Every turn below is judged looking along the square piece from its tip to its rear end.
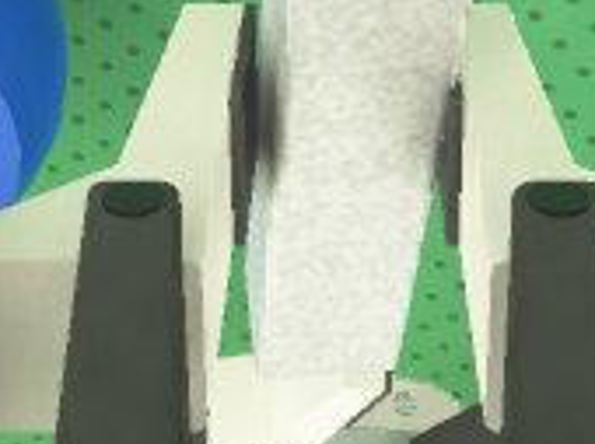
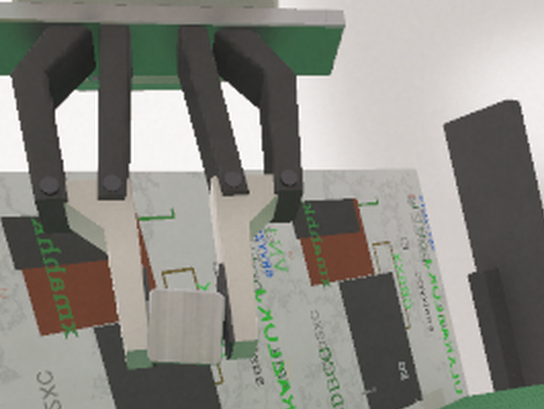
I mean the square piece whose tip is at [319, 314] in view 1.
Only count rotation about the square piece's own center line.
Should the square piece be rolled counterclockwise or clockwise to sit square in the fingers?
Counterclockwise
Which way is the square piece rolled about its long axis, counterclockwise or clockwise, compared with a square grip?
Clockwise
